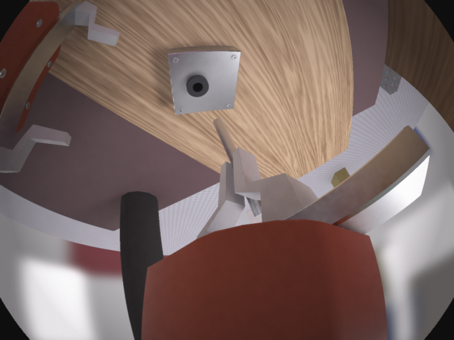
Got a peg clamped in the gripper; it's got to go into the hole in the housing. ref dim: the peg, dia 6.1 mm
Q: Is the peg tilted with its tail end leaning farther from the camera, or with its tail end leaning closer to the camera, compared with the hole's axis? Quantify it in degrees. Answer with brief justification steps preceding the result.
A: Tip at (217, 121)
50 mm back along its center line: (252, 194)
If it were straight, that would be at (242, 194)
The difference has a component of 3.5 px farther from the camera
At about 0.87 px/mm, that's 3.5 / 0.87 = 4.0 mm
Its tail end leans asin(4.0 / 50) = 5° that way, so its tip points closer to the camera
So: farther, 5°
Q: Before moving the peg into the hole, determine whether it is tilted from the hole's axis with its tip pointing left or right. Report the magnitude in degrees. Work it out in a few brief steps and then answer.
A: Tip at (217, 121)
50 mm back along its center line: (252, 194)
If it were straight, that would be at (242, 194)
The difference has a component of 9.6 px right
At about 2.26 px/mm, that's 9.6 / 2.26 = 4.2 mm
Its tail end leans asin(4.2 / 50) = 5° that way, so its tip points left
So: left, 5°
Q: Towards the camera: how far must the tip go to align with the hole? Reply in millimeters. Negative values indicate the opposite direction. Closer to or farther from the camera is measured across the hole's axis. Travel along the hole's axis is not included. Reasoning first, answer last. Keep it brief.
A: Tip at (217, 121), hole at (197, 87)
Gap along the axis ≈ 43.5 mm
Pushed straight in, it lands at (206, 90)
Its miss has a component of 5.3 px farther from the camera
Scale that way ≈ 1.06 px/mm
Offset = 5.3 / 1.06 = 5.0 mm
So: 5.0
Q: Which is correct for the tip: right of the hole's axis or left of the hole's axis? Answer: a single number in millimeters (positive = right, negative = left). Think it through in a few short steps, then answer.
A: Tip at (217, 121), hole at (197, 87)
Gap along the axis ≈ 43.5 mm
Pushed straight in, it lands at (206, 90)
Its miss has a component of 7.4 px right
Scale that way ≈ 1.25 px/mm
Offset = 7.4 / 1.25 = 5.9 mm
So: 5.9
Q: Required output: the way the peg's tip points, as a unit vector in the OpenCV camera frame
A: [-0.34, -0.81, 0.47]
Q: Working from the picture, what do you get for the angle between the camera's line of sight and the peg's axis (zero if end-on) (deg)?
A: 45°
